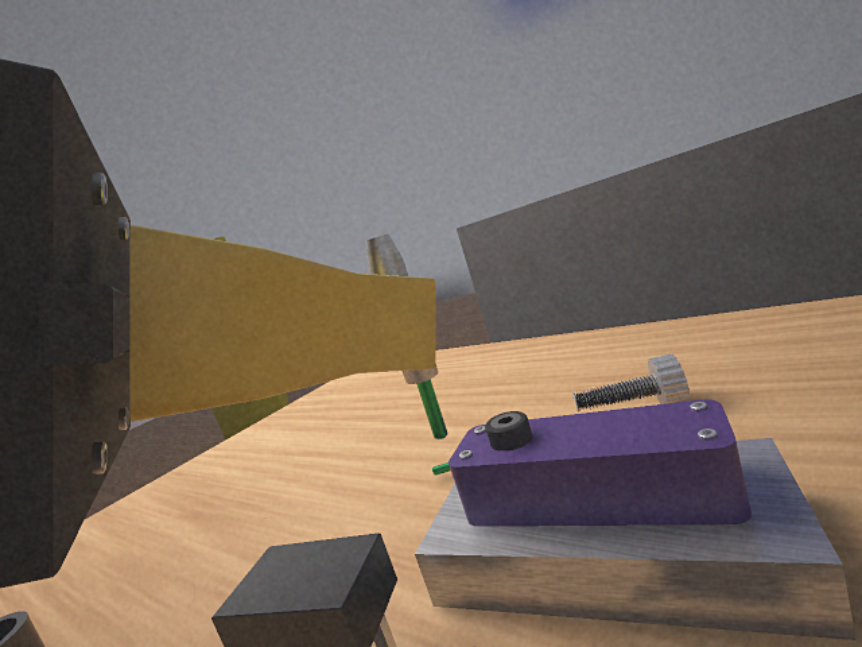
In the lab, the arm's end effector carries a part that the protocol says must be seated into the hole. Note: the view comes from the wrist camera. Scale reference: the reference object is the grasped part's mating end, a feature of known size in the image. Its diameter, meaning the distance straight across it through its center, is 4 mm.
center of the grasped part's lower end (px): (441, 437)
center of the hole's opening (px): (505, 420)
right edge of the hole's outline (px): (512, 418)
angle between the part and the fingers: 70 degrees
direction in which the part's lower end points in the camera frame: [0.29, 0.94, 0.20]
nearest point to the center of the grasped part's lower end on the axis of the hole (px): (498, 397)
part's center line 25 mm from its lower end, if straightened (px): (413, 351)

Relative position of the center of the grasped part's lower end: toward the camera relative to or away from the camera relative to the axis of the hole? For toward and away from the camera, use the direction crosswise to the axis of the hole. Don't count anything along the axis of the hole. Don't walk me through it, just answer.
toward

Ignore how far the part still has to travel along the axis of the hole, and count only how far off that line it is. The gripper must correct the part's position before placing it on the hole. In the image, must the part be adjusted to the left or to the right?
To the right

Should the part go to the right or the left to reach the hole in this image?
The right

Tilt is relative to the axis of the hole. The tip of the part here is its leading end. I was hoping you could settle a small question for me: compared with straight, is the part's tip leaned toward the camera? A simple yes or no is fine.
No

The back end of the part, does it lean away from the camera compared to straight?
No
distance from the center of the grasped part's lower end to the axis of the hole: 2.5 cm
